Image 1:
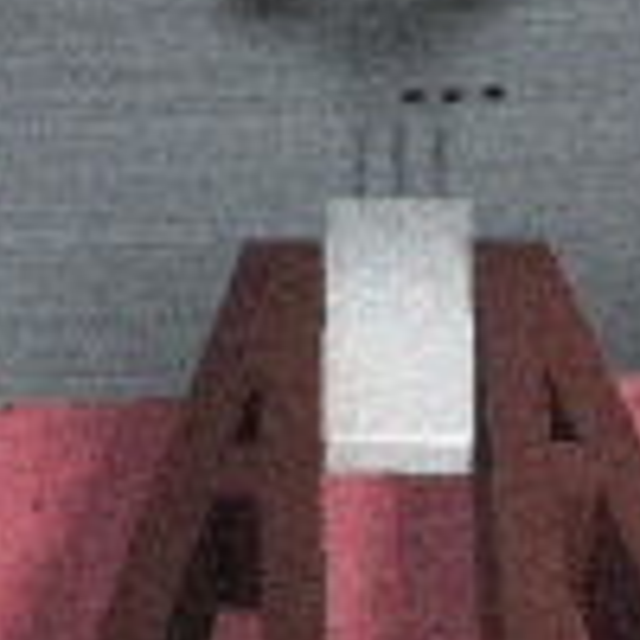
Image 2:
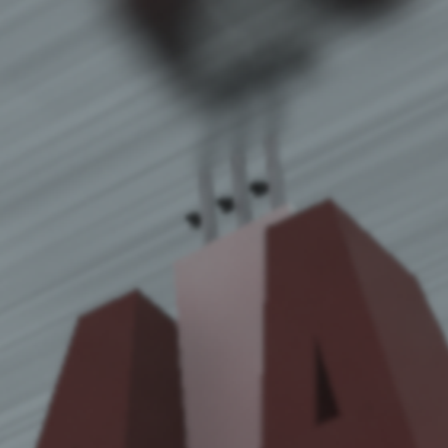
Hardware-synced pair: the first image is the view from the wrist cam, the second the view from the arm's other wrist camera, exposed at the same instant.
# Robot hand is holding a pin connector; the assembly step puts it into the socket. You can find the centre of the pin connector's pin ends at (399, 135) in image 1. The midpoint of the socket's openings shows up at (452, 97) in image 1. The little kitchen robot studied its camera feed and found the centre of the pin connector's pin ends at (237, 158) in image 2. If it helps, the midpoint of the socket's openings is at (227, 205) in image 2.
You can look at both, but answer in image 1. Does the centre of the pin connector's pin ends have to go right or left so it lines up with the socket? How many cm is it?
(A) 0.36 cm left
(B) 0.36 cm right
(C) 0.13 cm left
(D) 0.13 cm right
B
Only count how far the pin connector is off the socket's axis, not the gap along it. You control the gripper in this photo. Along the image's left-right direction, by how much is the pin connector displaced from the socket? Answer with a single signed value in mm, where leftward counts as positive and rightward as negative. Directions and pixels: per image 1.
+3.6 mm
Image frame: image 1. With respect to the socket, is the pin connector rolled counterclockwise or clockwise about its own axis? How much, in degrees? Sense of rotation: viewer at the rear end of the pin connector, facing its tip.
clockwise, 2.0 degrees
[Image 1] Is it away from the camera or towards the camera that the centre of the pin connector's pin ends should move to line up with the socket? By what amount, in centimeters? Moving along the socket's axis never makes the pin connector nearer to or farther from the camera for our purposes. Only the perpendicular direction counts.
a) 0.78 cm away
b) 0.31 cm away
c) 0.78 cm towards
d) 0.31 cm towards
d
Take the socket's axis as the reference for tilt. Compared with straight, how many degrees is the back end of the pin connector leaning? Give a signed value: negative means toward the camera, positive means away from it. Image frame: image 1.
-6.8°
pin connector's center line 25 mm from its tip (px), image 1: (396, 454)
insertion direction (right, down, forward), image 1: [-0.03, -0.70, 0.72]
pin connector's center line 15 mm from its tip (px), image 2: (259, 357)
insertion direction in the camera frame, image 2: [0.07, -0.59, 0.80]
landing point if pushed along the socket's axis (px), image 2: (238, 154)
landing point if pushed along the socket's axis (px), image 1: (398, 130)
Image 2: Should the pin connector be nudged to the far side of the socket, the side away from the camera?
Yes
